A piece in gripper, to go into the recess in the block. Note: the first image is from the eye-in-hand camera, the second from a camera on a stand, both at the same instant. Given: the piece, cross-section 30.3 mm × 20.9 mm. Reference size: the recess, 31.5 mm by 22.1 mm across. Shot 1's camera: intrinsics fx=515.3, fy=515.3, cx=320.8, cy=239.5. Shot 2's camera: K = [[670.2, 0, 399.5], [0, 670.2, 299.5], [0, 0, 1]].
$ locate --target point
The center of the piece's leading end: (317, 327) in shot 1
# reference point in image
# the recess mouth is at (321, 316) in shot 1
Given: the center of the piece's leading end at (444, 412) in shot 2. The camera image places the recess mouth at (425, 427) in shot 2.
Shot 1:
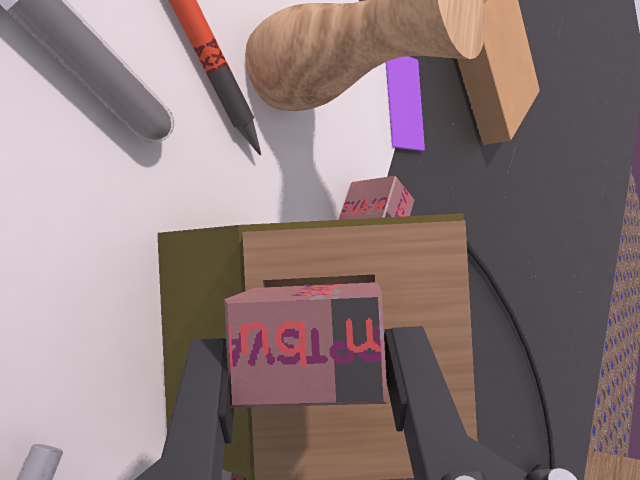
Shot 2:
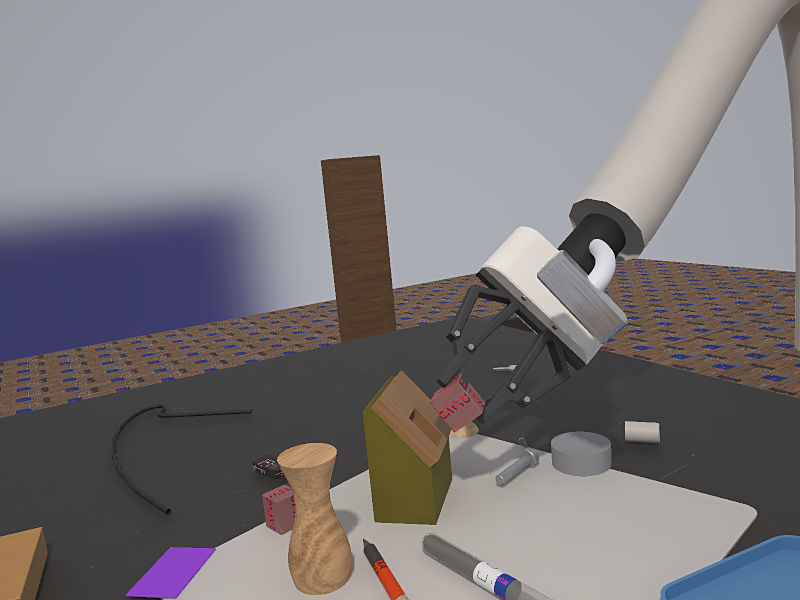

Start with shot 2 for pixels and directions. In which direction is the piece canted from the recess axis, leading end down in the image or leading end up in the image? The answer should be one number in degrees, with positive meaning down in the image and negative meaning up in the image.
-6

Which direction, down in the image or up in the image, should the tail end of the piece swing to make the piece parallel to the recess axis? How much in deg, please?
6 degrees up

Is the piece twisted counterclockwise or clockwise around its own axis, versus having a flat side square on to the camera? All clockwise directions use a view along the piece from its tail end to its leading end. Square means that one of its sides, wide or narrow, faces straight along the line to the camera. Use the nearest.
counterclockwise
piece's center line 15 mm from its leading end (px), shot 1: (311, 338)
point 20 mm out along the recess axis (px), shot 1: (322, 327)
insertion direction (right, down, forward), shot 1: [-0.01, 0.01, 1.00]
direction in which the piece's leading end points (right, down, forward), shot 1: [0.08, 0.01, 1.00]
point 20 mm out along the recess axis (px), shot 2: (443, 411)
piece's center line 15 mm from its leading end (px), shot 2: (458, 402)
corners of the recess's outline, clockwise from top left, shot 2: (414, 407), (442, 435), (437, 447), (408, 418)
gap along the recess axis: 19 mm
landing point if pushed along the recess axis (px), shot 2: (426, 428)
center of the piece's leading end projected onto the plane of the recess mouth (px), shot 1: (317, 316)
